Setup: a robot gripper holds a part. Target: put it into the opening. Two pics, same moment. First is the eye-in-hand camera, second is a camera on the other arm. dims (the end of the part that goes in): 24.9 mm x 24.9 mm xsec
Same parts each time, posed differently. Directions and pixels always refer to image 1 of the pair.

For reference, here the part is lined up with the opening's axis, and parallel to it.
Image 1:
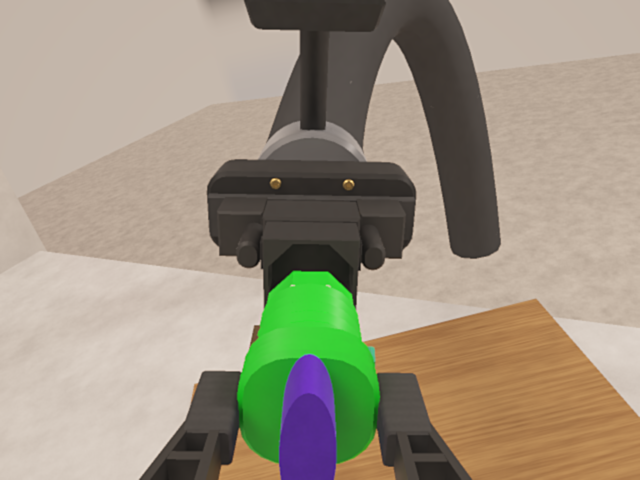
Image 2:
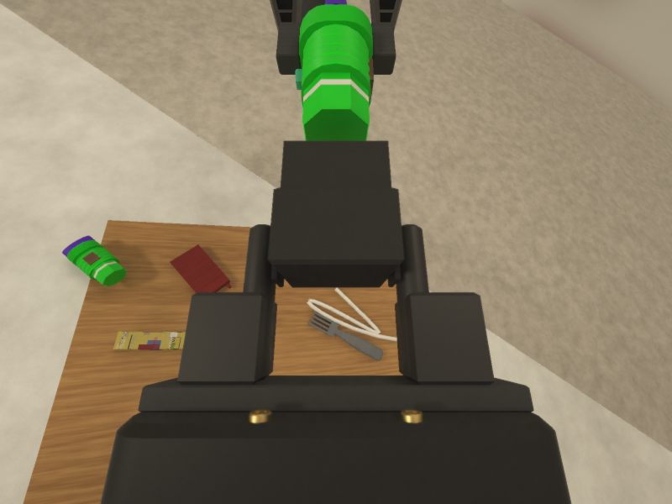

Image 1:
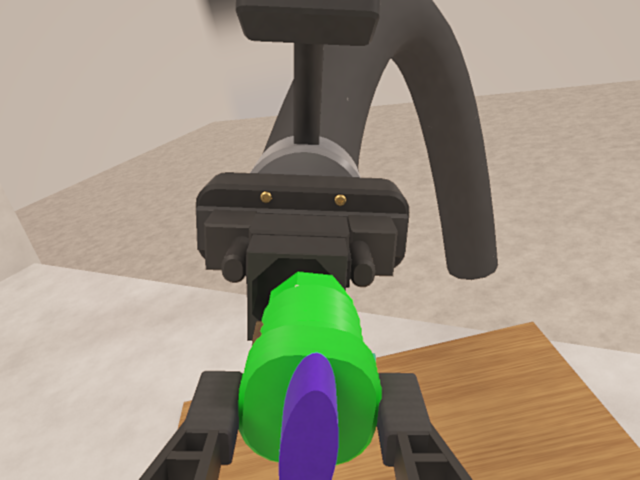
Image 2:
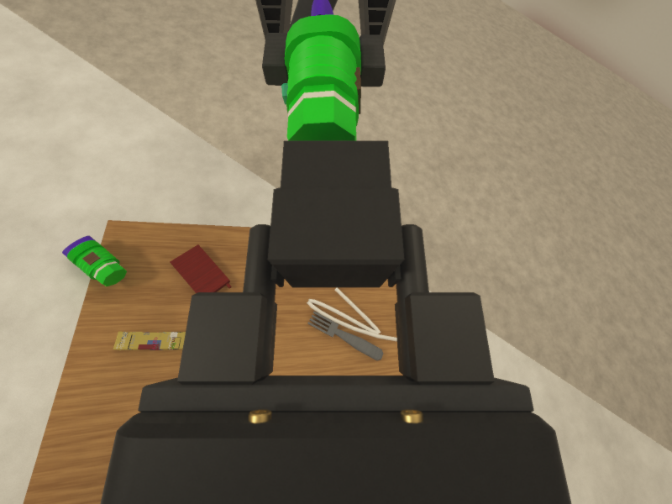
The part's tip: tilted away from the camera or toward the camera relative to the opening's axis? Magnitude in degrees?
toward, 1°
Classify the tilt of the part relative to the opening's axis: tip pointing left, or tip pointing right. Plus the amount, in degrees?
0°
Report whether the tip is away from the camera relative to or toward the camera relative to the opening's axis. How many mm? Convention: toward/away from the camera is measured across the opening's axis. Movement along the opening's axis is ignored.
toward, 1.5 mm
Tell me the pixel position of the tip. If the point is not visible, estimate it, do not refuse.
(310, 309)
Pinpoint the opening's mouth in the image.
(295, 299)
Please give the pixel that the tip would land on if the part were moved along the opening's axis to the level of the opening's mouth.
(310, 296)

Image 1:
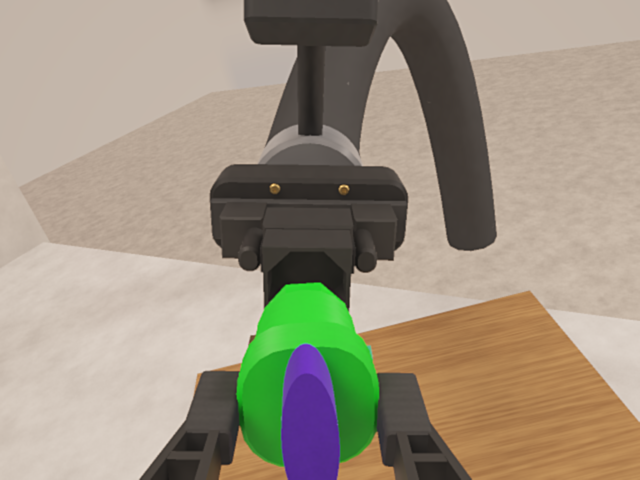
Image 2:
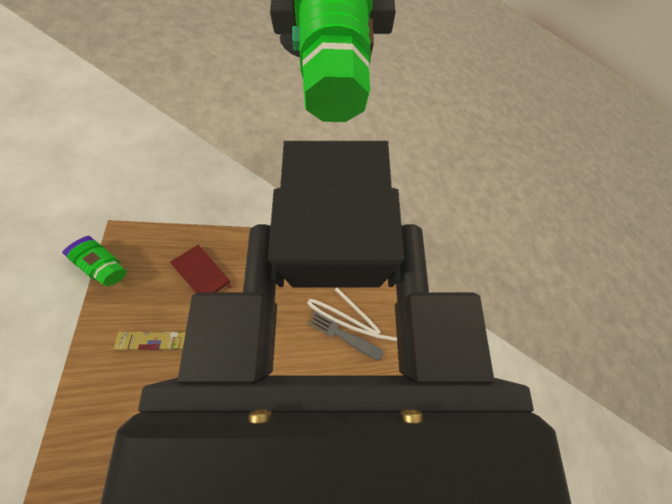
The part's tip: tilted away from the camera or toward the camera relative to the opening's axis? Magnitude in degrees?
away, 9°
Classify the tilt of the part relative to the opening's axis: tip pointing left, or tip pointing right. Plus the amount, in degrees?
left, 2°
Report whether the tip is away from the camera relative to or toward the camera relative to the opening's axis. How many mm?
toward, 3.5 mm
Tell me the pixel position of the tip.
(305, 320)
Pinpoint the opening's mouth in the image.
(306, 287)
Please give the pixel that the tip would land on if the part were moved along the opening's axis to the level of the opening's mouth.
(306, 278)

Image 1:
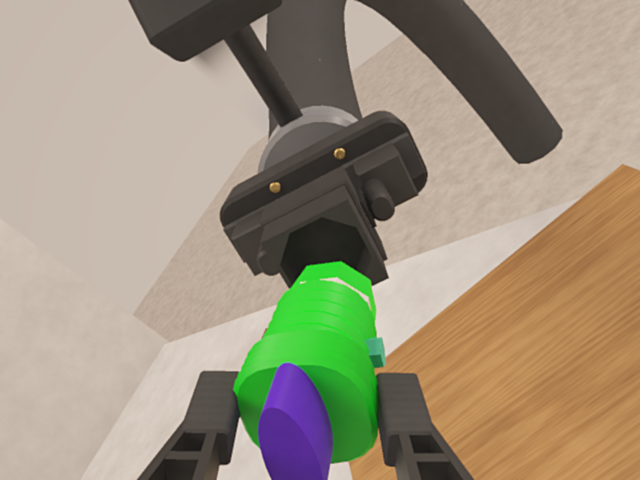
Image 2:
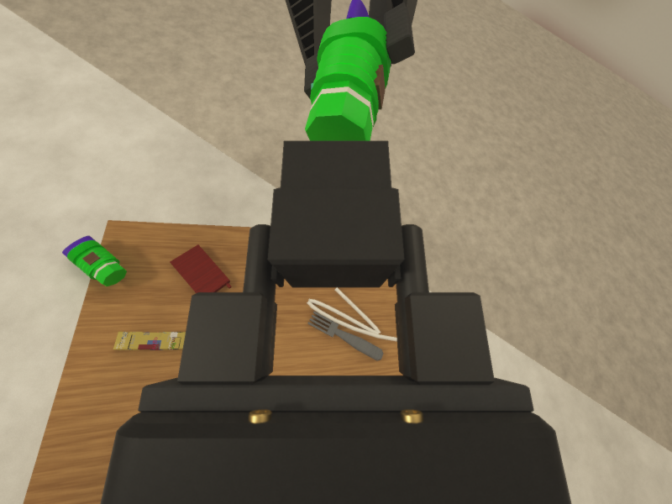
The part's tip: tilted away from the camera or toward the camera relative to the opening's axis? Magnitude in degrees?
toward, 5°
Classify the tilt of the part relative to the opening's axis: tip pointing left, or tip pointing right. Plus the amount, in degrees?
right, 10°
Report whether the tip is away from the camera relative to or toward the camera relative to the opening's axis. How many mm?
away, 4.5 mm
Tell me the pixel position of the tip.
(333, 297)
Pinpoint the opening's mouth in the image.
(325, 260)
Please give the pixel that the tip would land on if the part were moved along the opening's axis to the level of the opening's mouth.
(331, 272)

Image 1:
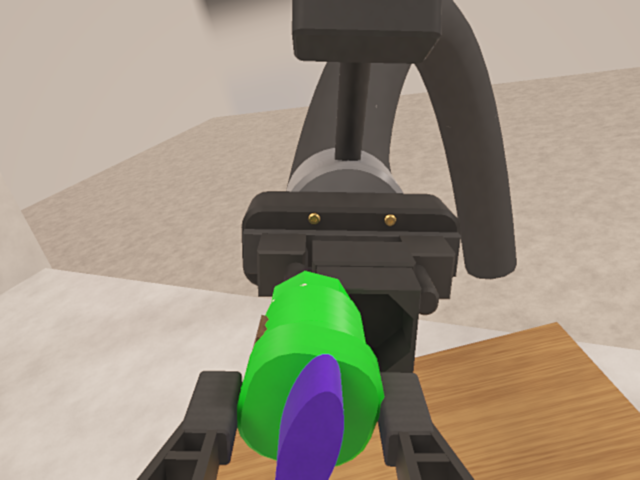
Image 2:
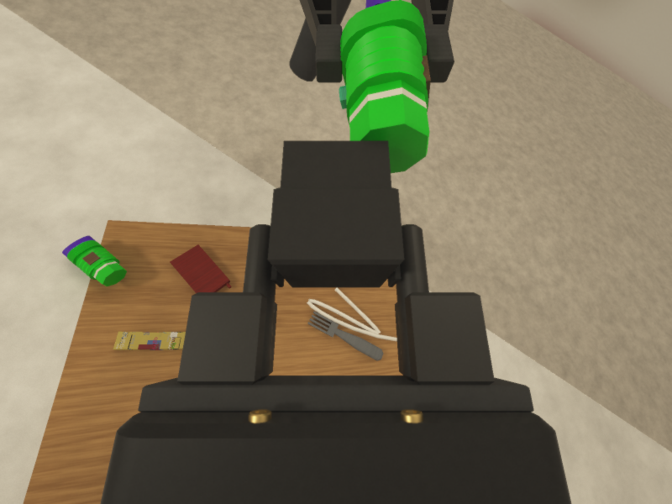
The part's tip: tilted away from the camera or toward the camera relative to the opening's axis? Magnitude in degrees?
0°
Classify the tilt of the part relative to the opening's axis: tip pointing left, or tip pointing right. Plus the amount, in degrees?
0°
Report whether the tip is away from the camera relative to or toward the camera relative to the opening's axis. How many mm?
toward, 11.2 mm
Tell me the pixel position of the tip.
(310, 309)
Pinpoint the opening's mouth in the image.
(366, 334)
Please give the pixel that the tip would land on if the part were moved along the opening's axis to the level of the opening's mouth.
(310, 308)
